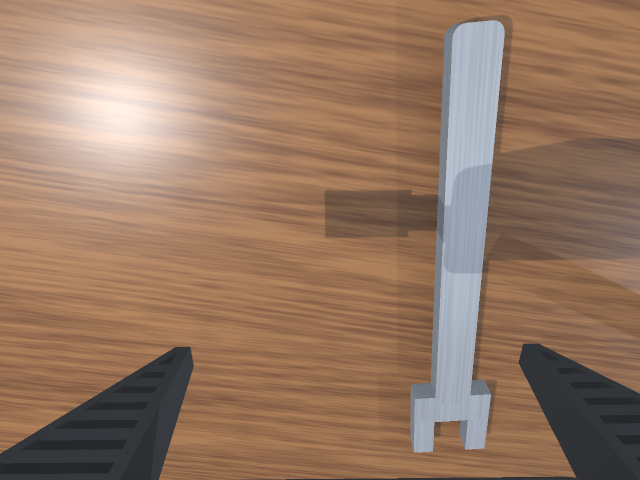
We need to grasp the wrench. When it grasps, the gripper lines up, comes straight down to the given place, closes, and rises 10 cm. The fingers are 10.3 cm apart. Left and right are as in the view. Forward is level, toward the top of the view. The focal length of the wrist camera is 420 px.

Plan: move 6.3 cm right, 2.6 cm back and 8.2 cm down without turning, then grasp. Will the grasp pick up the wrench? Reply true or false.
true
